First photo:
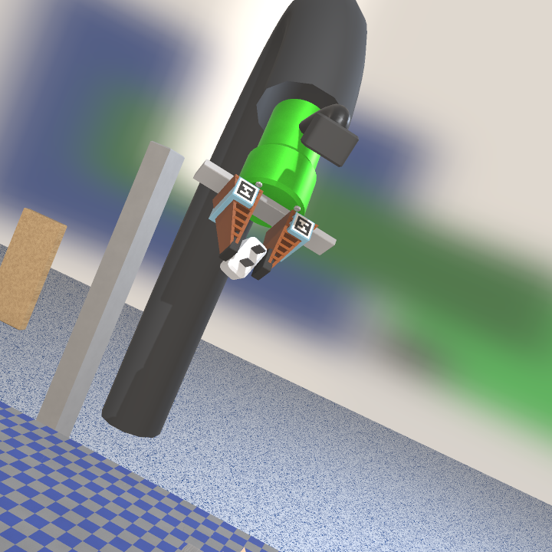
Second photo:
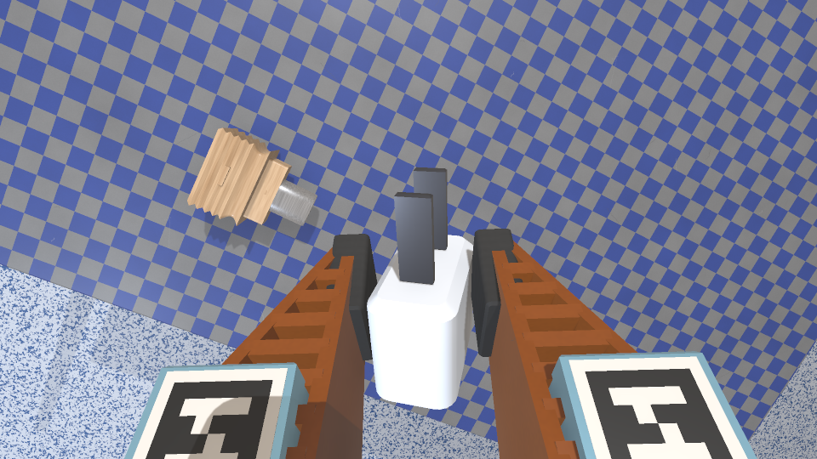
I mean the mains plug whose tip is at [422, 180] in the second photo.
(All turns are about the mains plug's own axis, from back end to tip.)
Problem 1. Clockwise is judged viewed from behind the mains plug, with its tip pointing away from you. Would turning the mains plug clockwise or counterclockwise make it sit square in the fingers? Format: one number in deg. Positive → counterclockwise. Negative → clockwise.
-14
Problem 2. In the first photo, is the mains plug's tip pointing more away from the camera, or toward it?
Toward
